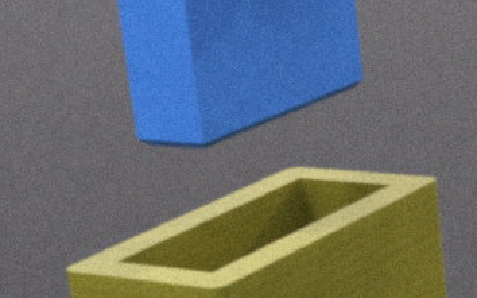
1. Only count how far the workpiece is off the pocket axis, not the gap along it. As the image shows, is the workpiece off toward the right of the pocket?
Yes
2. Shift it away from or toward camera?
Toward
